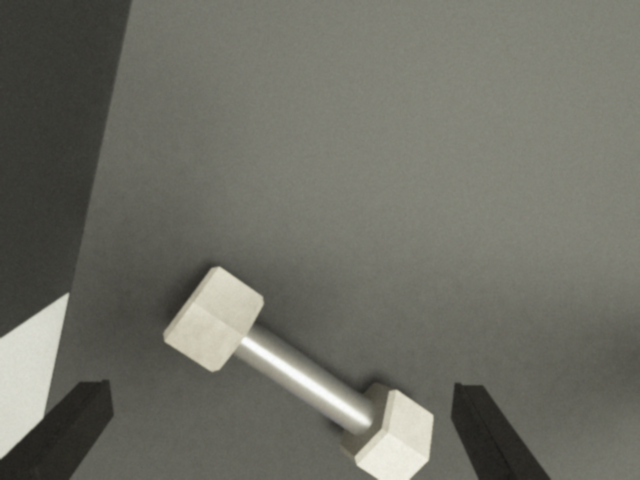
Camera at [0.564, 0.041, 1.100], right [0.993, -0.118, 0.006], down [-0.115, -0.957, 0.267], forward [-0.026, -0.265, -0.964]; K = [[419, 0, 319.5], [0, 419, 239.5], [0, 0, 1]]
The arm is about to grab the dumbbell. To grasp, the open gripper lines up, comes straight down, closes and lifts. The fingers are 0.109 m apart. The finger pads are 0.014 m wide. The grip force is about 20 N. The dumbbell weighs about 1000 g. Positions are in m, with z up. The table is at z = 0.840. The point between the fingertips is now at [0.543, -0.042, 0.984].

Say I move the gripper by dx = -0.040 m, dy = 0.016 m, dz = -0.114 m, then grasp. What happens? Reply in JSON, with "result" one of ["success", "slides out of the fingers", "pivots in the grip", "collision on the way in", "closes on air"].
{"result": "closes on air"}

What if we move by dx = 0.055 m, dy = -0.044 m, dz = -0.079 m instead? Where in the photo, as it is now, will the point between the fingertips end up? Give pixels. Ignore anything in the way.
[410, 365]

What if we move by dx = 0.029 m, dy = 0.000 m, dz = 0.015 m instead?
[379, 420]

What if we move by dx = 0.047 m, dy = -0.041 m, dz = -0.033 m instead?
[414, 420]

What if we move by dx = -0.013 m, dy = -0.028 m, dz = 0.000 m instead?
[256, 474]

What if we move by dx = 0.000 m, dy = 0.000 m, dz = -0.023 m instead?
[287, 359]

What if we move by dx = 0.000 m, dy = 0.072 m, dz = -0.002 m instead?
[247, 175]

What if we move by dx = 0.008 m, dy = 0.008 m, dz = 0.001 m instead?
[305, 376]

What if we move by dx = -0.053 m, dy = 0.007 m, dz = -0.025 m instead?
[146, 356]
